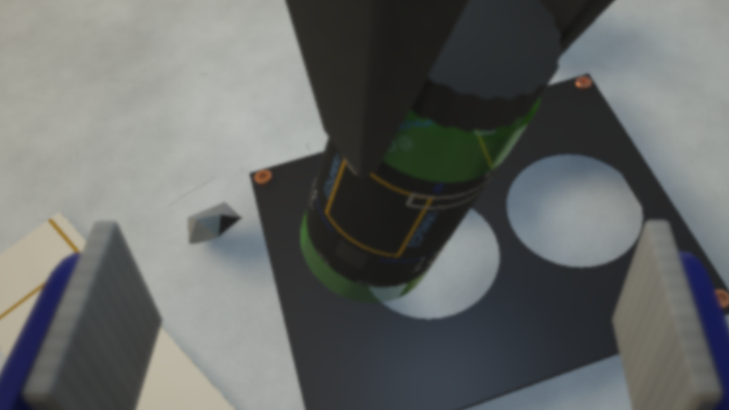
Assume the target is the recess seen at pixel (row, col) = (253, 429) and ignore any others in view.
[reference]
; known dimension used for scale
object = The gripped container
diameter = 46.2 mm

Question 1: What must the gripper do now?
Swing the gripped container's back end 19° left and 4° farther from the camera, pivoting on its leading end. Shift the gripped container 22.0 mm right and 7.0 mm farther from the camera. Then guide it straight in.
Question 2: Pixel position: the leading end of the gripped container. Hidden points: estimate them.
(366, 242)
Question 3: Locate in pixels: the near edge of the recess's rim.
(441, 317)
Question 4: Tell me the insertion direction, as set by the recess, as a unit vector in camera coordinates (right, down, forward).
[0.05, 0.58, 0.81]
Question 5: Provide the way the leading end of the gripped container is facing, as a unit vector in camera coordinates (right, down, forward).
[-0.28, 0.54, 0.79]
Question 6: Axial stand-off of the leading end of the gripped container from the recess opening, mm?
28.0 mm
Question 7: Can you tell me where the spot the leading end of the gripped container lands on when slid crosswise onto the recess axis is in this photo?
(426, 215)
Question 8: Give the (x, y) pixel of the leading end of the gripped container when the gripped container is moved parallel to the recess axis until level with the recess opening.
(374, 278)
